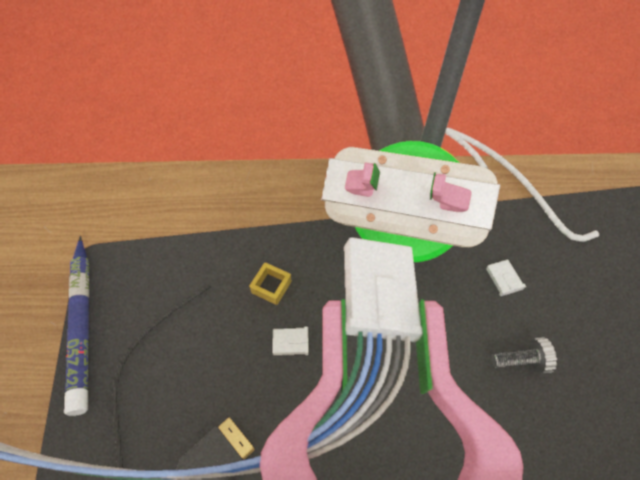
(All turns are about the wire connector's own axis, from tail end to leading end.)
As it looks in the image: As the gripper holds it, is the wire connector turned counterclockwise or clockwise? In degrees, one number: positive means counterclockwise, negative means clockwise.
-15.1
